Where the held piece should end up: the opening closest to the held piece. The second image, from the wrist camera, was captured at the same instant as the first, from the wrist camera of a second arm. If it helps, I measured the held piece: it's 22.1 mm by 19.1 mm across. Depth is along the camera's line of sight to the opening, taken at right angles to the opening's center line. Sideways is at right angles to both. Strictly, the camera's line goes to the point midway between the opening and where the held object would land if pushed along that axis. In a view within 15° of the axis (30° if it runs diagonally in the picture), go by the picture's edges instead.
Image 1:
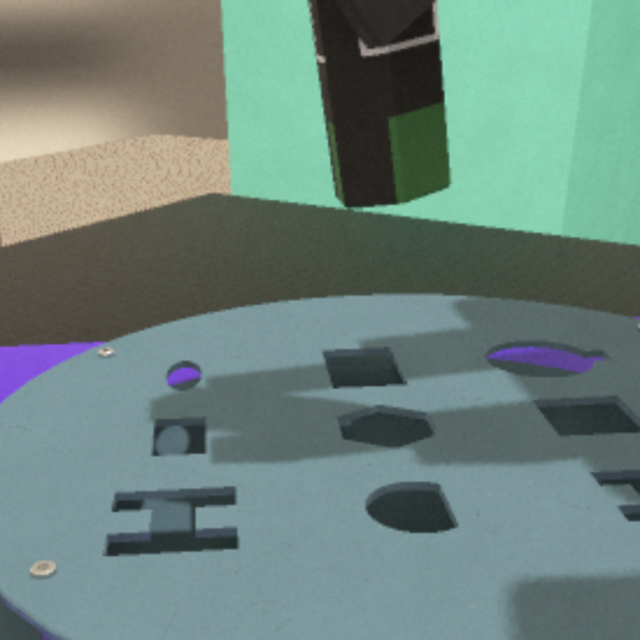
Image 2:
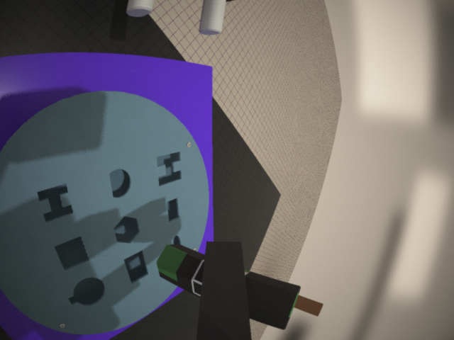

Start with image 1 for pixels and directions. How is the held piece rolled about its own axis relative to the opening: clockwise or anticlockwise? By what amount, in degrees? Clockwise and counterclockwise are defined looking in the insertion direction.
2° anticlockwise
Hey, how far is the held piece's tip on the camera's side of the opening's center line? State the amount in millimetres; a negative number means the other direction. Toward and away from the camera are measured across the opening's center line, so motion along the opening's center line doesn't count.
+0.5
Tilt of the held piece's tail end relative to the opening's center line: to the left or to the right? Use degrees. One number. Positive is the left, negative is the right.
+9
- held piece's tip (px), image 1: (391, 193)
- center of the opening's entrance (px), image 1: (386, 425)
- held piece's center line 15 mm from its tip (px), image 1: (382, 103)
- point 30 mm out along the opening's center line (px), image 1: (392, 280)
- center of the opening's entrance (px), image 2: (127, 230)
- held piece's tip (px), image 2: (168, 259)
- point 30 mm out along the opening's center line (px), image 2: (151, 248)
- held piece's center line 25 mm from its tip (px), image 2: (206, 277)
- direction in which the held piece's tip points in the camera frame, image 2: [-0.88, -0.16, 0.45]
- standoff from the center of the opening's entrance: 45.8 mm
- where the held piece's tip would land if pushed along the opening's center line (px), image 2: (128, 229)
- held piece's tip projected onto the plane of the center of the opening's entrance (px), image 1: (383, 426)
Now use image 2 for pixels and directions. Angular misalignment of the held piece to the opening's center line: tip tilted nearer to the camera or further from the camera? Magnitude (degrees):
6° nearer
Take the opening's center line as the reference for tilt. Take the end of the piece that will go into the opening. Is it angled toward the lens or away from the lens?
Toward the lens
